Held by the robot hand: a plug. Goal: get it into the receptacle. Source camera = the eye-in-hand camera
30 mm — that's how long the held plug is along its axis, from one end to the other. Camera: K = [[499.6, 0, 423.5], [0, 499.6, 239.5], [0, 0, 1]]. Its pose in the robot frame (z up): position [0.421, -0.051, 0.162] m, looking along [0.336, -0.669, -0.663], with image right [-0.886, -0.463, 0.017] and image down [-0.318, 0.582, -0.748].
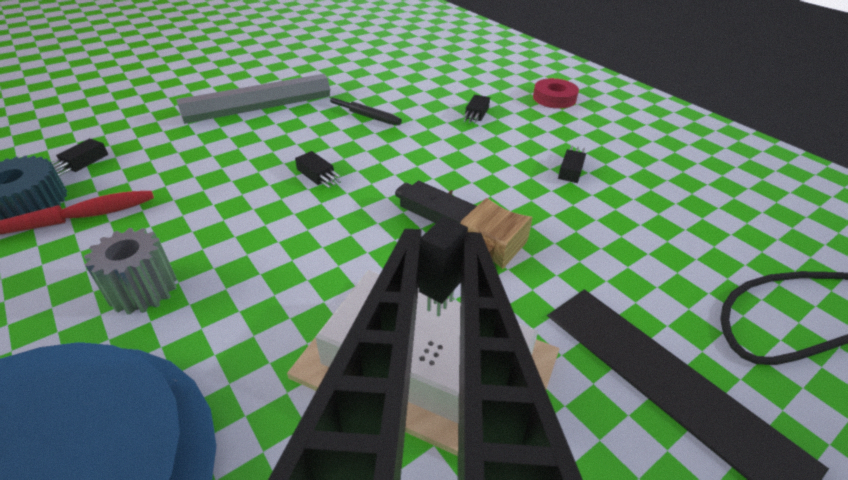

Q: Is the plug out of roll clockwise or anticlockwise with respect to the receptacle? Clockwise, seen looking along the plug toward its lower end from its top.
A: Clockwise

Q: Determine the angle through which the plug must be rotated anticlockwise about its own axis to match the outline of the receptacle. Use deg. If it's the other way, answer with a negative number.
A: +10

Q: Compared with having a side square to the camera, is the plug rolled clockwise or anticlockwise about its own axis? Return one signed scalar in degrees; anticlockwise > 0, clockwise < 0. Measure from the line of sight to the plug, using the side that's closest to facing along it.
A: -31

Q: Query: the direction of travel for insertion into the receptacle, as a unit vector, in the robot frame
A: [0.00, 0.00, -1.00]

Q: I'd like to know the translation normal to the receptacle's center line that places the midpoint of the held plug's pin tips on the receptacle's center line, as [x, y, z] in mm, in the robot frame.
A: [1.8, 0.9, 0.0]

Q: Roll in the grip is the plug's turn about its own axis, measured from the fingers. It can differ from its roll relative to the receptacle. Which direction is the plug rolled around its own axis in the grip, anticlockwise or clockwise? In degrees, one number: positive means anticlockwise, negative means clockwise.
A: -31

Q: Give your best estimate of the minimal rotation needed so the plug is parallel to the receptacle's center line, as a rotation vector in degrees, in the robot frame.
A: [0, 0, 0]

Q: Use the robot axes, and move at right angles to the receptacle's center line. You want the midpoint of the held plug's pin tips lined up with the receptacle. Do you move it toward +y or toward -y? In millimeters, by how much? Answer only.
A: +y, 1 mm
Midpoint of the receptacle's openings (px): [431, 352]
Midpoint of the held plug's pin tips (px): [440, 305]
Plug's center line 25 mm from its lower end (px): [443, 244]
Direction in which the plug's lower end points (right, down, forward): [-0.02, 0.75, 0.66]
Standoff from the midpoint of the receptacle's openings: 24 mm
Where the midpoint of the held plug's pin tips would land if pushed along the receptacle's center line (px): [437, 352]
